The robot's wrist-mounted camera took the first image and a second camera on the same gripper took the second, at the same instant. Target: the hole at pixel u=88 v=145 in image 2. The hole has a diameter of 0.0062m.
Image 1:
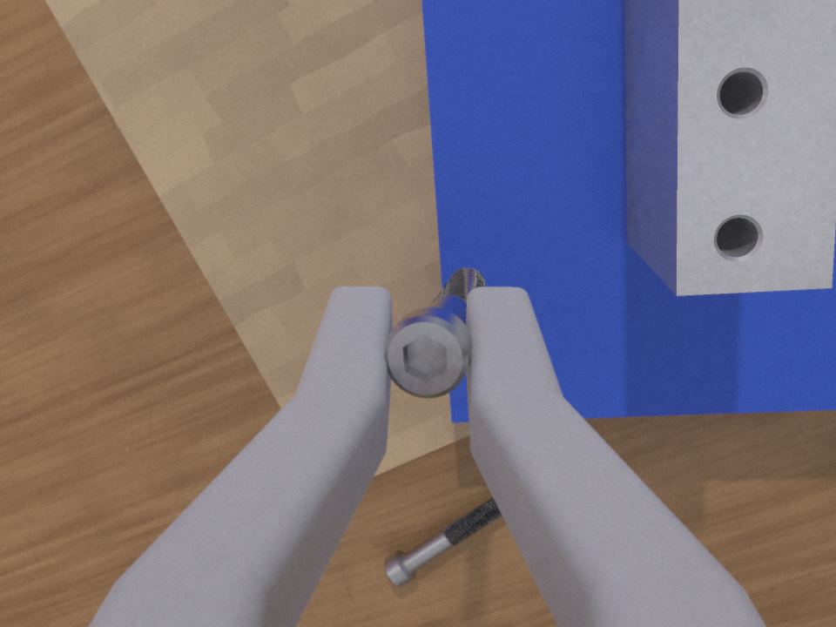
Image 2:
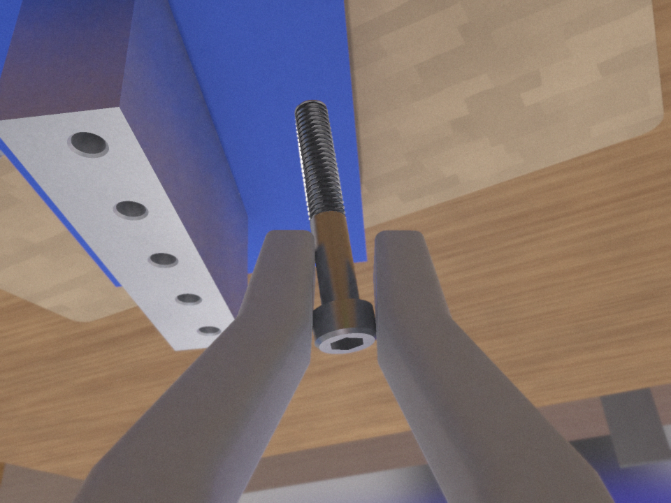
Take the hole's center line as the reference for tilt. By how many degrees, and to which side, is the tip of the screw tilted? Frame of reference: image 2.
5° to the left
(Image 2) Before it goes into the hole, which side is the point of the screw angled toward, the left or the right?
It's angled toward the left.
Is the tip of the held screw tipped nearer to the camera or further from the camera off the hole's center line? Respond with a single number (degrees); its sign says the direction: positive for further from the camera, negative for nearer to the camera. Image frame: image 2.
-2
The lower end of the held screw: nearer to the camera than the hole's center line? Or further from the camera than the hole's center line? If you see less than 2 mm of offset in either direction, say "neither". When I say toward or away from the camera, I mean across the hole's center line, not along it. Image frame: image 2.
nearer
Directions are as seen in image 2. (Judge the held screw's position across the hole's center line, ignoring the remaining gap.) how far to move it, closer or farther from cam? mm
farther, 18 mm
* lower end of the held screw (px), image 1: (467, 285)
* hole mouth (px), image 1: (738, 238)
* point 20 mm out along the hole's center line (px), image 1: (783, 264)
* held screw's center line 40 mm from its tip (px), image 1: (430, 349)
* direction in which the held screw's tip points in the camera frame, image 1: [0.16, -0.22, 0.96]
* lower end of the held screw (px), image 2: (310, 110)
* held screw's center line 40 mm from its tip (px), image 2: (343, 319)
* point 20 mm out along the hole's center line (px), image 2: (72, 235)
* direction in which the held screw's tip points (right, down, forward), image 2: [-0.14, -0.87, 0.47]
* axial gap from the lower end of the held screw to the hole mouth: 2 mm
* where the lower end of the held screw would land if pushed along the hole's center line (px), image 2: (310, 102)
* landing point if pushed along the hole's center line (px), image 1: (467, 282)
